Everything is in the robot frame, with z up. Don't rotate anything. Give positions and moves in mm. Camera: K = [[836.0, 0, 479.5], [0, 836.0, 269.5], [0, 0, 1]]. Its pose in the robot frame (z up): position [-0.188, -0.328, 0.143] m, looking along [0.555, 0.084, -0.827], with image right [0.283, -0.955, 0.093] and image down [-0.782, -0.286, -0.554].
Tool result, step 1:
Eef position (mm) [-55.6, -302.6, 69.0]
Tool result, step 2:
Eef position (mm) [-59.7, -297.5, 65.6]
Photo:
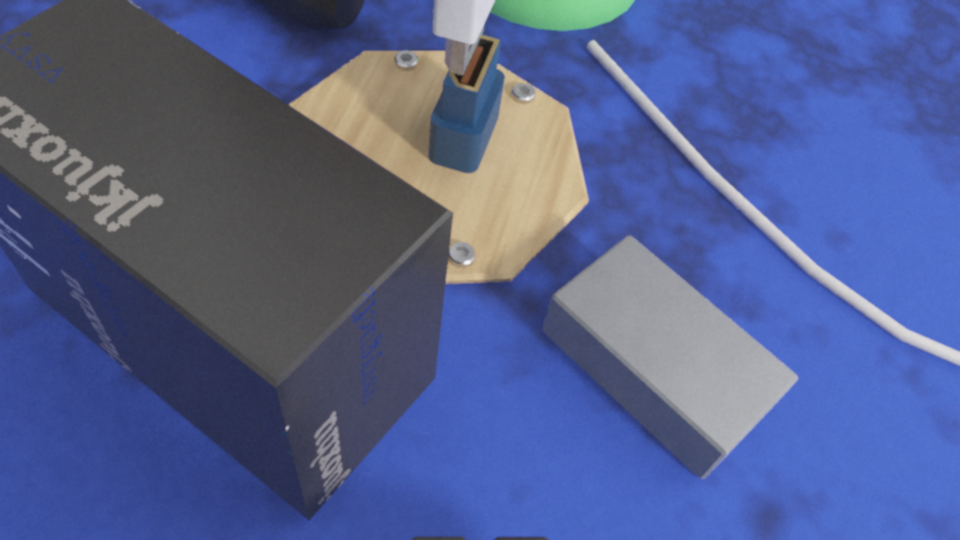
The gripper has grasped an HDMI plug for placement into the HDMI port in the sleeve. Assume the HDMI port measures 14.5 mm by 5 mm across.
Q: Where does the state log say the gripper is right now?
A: [-59.7, -297.5, 65.6]

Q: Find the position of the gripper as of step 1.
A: [-55.6, -302.6, 69.0]

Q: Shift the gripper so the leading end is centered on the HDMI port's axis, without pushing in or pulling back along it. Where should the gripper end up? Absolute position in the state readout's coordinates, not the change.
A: [-59.1, -299.7, 65.6]
